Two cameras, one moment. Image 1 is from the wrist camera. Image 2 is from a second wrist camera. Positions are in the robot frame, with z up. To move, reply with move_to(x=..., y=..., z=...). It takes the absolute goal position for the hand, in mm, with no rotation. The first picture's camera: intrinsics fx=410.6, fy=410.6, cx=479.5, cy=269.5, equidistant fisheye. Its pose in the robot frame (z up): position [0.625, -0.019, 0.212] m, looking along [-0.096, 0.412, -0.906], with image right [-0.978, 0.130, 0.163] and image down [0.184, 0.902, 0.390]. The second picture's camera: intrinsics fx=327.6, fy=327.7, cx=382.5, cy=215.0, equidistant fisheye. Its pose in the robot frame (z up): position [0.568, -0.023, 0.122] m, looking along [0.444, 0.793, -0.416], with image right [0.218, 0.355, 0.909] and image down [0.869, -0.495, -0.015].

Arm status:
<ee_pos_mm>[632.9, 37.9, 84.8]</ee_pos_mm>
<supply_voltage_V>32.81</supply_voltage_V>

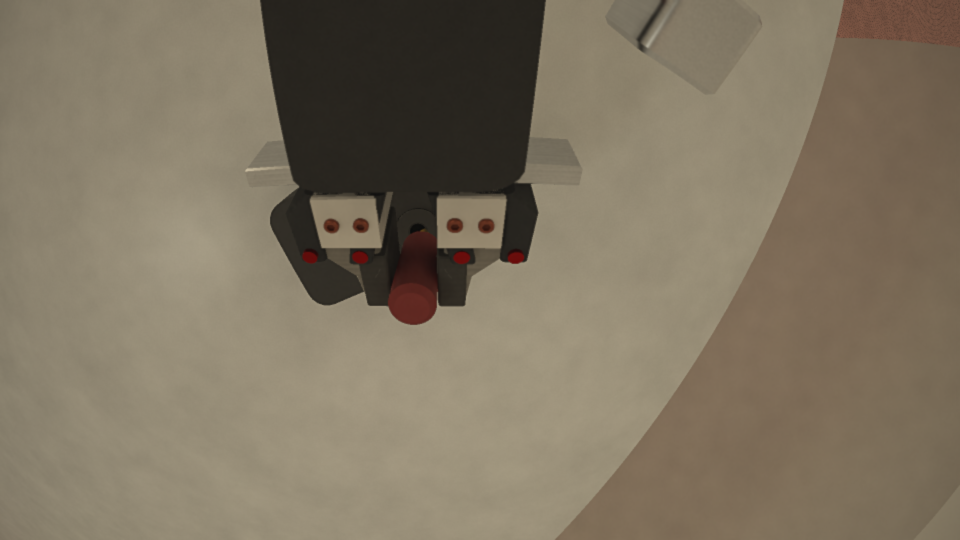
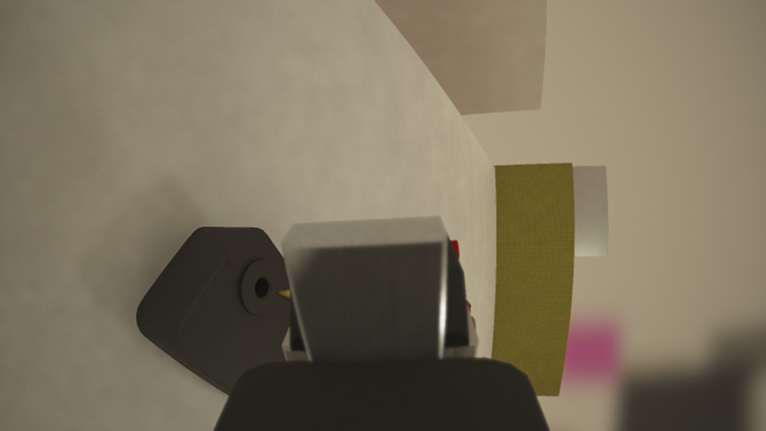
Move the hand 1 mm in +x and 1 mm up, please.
move_to(x=633.9, y=37.9, z=85.8)
